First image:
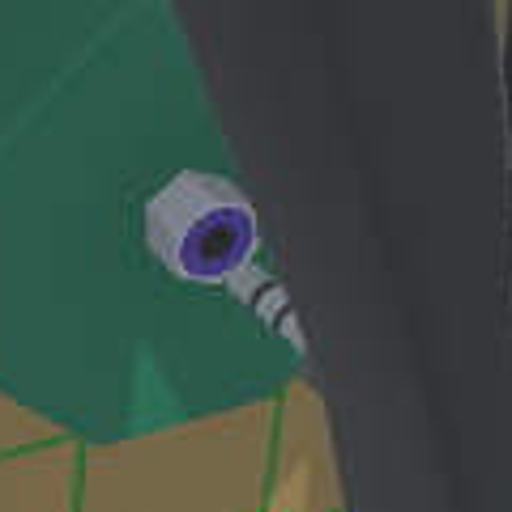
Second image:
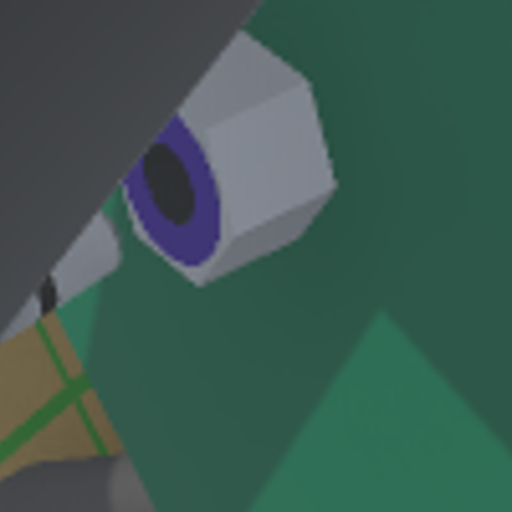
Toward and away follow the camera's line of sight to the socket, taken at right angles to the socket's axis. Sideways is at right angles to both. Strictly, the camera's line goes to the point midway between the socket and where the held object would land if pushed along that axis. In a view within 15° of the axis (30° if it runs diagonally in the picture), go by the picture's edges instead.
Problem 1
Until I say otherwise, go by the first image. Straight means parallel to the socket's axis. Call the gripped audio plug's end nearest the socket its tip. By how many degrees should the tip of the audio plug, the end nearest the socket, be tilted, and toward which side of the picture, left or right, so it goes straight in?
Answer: 4° to the right

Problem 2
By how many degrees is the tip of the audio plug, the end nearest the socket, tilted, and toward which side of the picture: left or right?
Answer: 4° to the left

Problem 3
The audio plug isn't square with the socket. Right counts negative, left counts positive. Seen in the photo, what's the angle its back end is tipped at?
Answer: -4°

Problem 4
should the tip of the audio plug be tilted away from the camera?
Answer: yes

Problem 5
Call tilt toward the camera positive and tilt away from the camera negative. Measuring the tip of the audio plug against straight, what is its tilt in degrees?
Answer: +6°

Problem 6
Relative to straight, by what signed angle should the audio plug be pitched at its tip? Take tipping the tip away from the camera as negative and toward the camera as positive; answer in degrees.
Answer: -6°

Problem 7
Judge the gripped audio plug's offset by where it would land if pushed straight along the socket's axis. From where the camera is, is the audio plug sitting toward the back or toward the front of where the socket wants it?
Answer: back

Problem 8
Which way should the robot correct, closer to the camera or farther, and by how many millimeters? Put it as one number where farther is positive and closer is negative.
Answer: -1.4 mm
